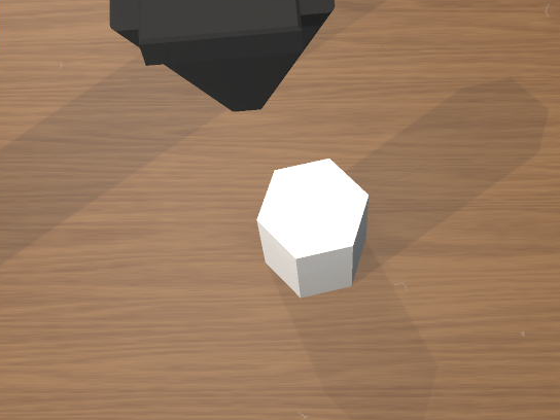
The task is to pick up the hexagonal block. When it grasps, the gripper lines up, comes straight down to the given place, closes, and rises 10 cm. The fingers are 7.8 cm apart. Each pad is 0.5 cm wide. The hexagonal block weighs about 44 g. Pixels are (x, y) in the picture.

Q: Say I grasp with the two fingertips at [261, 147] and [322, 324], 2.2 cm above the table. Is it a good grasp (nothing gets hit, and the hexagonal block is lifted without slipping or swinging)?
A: Yes.
